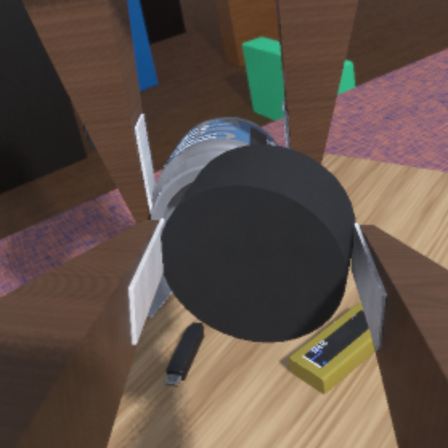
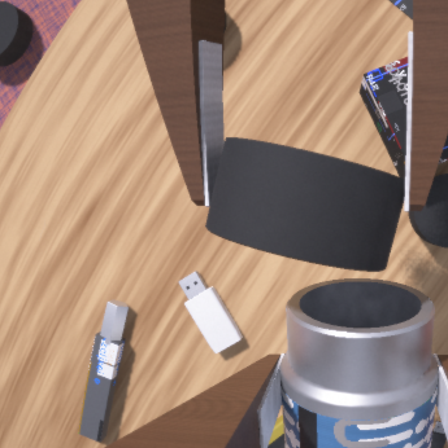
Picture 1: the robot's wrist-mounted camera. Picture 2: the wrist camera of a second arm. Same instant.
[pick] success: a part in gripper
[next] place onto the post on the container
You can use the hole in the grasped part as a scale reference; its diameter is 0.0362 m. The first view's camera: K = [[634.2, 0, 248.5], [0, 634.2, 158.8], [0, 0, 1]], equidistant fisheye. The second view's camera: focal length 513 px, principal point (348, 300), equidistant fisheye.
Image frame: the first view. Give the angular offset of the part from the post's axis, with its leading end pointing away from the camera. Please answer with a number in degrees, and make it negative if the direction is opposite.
-13
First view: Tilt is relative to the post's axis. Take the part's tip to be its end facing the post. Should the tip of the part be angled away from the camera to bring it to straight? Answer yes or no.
yes
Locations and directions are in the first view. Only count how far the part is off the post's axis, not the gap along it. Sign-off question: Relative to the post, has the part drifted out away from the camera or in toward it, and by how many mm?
In toward the camera, 9.3 mm
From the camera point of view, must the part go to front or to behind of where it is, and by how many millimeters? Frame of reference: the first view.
To behind, 9.3 mm
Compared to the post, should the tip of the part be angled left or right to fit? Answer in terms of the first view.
Left.
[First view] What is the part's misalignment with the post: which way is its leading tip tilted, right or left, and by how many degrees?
Right, 11 degrees
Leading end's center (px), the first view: (269, 222)
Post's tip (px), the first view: (217, 230)
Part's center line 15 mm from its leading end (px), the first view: (254, 259)
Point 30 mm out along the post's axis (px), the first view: (207, 280)
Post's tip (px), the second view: (360, 302)
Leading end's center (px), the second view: (296, 246)
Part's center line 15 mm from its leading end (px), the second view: (312, 178)
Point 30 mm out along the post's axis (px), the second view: (362, 174)
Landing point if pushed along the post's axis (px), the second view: (298, 312)
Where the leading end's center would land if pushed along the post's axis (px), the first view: (269, 201)
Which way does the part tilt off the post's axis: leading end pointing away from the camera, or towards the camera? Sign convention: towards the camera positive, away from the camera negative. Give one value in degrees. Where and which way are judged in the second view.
10
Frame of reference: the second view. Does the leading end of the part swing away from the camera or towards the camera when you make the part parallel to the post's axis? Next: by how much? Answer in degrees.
Away, 10°
